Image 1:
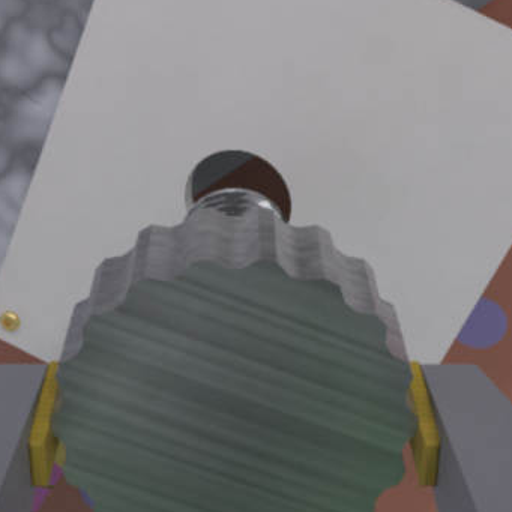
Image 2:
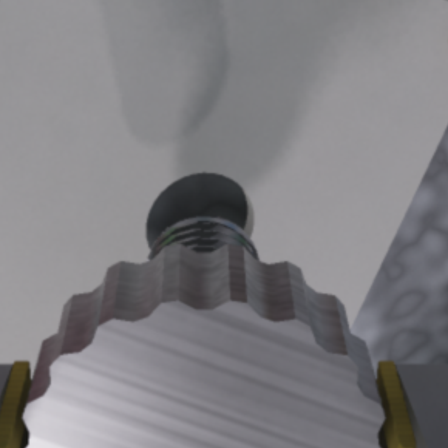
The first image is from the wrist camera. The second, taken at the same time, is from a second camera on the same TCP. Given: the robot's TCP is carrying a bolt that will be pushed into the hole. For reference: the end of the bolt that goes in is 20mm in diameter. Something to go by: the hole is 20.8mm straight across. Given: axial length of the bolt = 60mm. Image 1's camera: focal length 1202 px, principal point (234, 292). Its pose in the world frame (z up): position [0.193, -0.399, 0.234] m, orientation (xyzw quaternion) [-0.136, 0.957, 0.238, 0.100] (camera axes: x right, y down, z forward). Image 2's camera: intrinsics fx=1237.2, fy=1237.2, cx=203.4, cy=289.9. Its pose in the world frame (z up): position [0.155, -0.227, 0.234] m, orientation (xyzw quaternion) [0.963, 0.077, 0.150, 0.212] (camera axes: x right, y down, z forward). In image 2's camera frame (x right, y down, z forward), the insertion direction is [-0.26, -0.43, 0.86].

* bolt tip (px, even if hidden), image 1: (234, 238)
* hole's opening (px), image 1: (237, 202)
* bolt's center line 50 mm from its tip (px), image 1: (234, 384)
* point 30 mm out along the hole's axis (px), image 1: (191, 267)
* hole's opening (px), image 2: (200, 225)
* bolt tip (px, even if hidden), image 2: (203, 265)
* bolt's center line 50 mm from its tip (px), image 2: (203, 422)
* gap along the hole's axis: 17 mm
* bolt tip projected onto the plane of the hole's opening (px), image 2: (180, 228)
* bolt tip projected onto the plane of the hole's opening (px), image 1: (257, 203)

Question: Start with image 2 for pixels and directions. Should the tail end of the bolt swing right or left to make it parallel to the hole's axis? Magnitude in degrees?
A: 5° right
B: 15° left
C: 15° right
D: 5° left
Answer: C

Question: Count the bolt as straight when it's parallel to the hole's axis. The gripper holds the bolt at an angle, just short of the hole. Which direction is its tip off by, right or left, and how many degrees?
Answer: Right, 15 degrees

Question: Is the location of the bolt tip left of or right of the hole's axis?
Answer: left

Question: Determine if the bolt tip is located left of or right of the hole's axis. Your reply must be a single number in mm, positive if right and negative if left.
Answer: -4

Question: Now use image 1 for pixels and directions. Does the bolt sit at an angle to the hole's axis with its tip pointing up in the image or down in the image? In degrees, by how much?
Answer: 0°
